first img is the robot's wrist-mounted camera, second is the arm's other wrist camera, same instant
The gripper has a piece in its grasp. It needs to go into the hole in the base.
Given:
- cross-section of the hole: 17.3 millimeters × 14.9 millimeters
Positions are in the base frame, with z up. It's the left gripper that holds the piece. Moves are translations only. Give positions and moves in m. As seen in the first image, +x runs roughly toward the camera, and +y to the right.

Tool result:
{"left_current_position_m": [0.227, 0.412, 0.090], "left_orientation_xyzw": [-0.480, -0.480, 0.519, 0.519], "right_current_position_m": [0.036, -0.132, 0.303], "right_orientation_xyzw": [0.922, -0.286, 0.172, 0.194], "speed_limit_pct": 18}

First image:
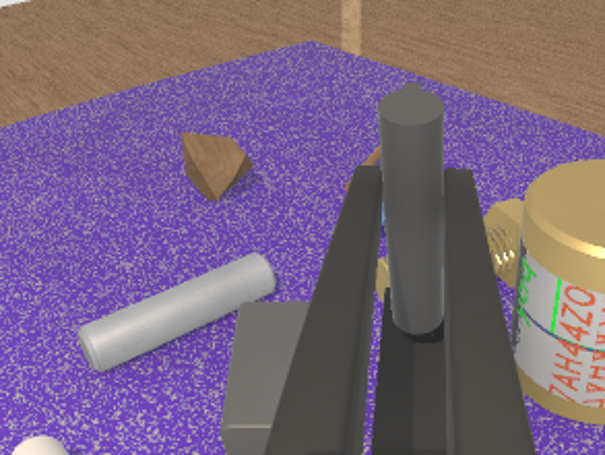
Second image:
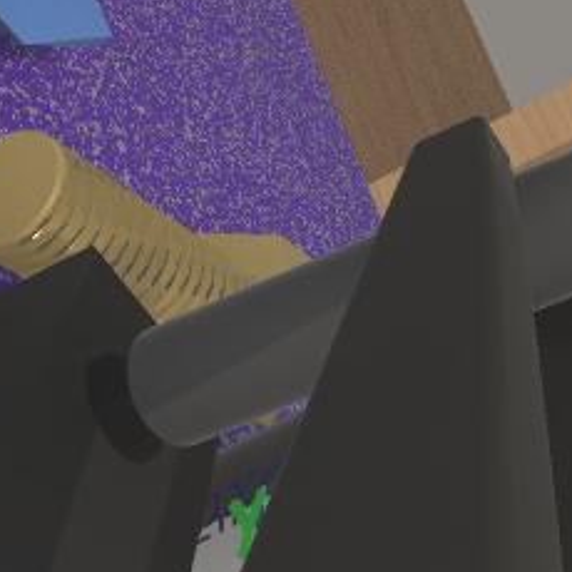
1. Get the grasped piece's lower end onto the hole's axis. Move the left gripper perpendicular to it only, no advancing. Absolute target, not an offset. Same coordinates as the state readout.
[0.222, 0.414, 0.090]
